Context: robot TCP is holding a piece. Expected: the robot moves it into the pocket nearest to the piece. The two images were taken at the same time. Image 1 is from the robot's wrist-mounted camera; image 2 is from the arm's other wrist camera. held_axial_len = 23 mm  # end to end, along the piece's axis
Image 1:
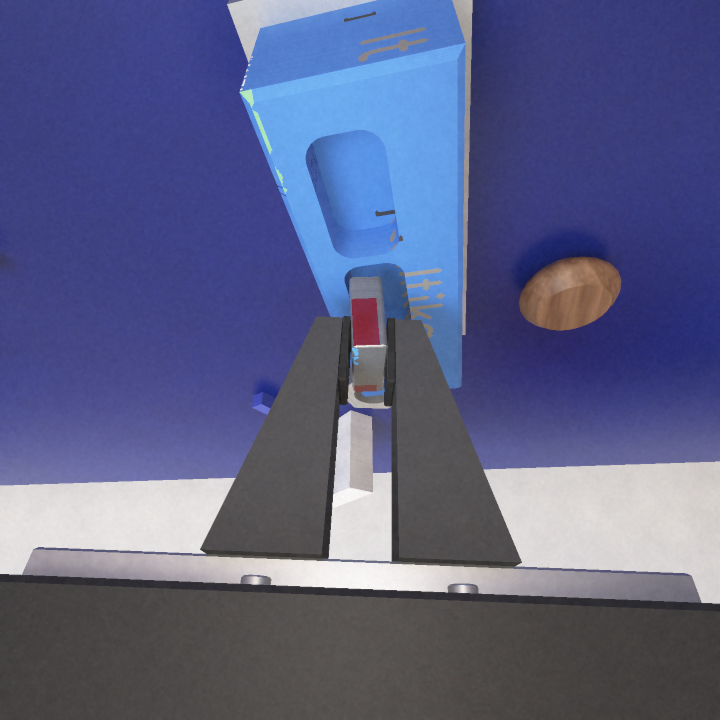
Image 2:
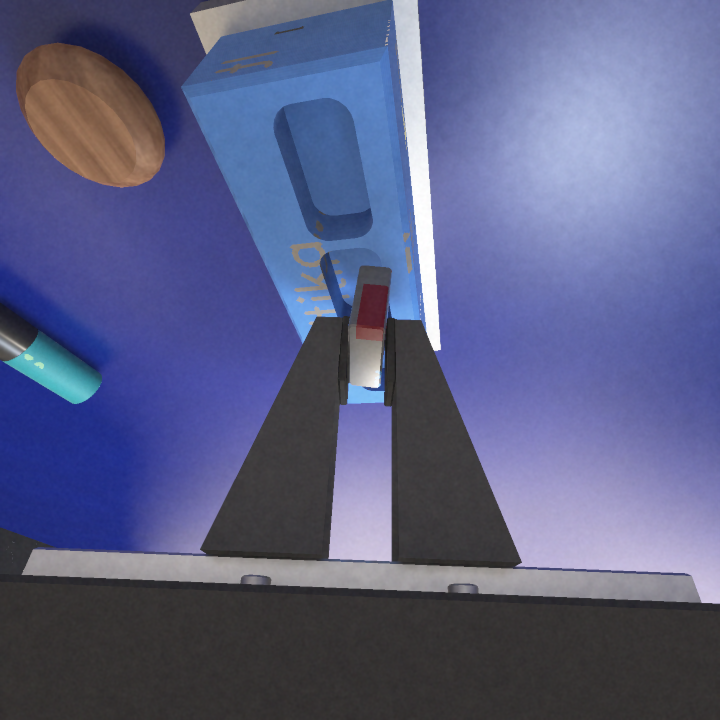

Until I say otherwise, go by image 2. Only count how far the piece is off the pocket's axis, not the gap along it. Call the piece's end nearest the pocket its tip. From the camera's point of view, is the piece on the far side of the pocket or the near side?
The far side
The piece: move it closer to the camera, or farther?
Closer
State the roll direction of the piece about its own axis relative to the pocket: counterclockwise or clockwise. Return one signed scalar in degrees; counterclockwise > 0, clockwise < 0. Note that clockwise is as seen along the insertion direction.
-11
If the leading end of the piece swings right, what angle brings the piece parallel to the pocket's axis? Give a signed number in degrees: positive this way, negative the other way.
-3
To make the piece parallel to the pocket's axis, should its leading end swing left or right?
Left
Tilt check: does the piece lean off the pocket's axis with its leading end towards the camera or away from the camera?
Away
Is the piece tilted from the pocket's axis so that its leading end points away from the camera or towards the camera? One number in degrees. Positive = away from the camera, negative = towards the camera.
2
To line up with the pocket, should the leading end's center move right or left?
Left
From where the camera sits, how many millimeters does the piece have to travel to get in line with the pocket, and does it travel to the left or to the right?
4.7 mm, to the left
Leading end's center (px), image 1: x=364, y=304
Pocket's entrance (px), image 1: x=380, y=304
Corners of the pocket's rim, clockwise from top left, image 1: x=340, y=269, x=402, y=260, x=413, y=333, x=363, y=339
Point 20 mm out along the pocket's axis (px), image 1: x=382, y=360
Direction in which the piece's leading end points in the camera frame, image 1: [-0.05, -0.86, 0.51]
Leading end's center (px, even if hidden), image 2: x=374, y=299
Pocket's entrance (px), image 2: x=358, y=294
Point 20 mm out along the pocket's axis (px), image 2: x=352, y=348
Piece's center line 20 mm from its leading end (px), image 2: x=366, y=351
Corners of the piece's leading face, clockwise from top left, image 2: x=361, y=265, x=390, y=267, x=385, y=328, x=360, y=326
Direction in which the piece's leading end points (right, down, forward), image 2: [0.12, -0.77, 0.62]
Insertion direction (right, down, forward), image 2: [0.07, -0.80, 0.59]
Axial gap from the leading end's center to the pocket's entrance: 0.8 mm
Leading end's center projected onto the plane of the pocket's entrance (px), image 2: x=374, y=297
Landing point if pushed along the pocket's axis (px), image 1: x=364, y=302
